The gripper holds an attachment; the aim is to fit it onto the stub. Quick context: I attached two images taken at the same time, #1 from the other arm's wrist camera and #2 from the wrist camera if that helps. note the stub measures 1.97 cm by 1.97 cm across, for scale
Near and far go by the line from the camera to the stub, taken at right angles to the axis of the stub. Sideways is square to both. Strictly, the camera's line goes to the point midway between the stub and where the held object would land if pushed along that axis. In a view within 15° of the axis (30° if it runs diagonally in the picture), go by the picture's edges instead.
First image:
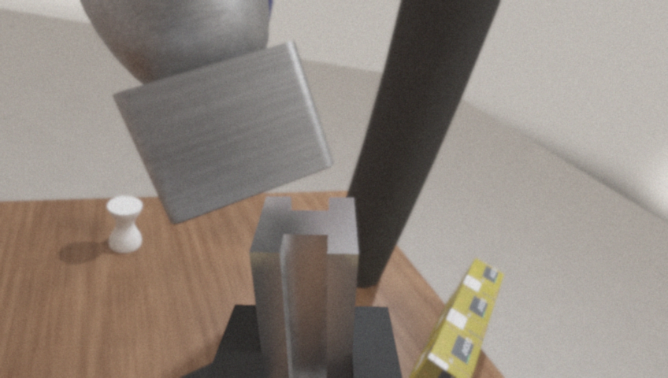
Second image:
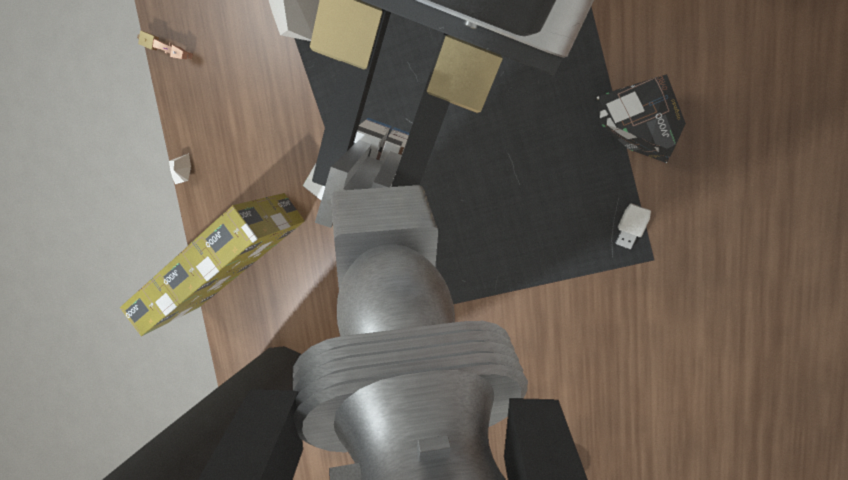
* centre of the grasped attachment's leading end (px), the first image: (252, 182)
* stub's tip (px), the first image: (307, 221)
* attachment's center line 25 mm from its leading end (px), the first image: (200, 49)
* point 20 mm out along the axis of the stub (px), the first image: (304, 127)
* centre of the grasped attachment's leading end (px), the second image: (378, 224)
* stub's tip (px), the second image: (351, 205)
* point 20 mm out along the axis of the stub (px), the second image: (339, 225)
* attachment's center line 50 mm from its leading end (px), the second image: (404, 356)
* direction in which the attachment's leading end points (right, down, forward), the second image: [-0.19, -0.64, 0.74]
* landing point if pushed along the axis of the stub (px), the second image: (381, 216)
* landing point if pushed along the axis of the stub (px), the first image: (256, 221)

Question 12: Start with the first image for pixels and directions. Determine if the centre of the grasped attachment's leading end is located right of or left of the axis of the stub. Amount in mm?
left, 10.2 mm

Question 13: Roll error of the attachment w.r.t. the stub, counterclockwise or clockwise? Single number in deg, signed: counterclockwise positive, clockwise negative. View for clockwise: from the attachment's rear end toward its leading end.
19

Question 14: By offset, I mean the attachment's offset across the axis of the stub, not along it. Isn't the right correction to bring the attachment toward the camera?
Yes

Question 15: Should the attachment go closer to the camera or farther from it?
Closer

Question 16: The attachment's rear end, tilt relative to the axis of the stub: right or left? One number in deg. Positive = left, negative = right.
16

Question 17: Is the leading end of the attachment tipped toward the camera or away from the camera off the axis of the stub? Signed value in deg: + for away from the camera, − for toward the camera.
-18

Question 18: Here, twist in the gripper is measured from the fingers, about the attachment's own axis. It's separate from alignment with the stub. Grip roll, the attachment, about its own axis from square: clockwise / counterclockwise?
clockwise

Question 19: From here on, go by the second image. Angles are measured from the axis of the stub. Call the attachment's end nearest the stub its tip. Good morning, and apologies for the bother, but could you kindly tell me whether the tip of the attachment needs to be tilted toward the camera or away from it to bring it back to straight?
Away
